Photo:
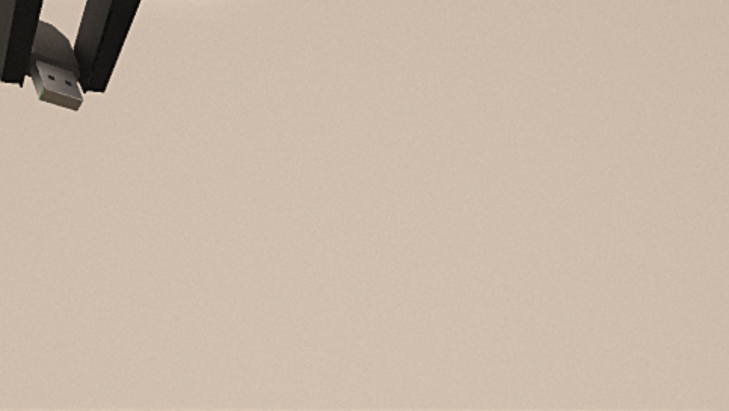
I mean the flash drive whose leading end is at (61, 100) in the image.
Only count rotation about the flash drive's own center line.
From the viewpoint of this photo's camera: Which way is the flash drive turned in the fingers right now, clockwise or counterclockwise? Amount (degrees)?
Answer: clockwise, 11.4 degrees

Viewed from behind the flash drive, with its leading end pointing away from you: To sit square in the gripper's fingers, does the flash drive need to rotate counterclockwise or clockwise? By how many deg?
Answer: clockwise, 11.4 degrees

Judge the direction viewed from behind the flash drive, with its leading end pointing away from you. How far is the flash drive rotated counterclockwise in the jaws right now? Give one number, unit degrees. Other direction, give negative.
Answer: 11.4
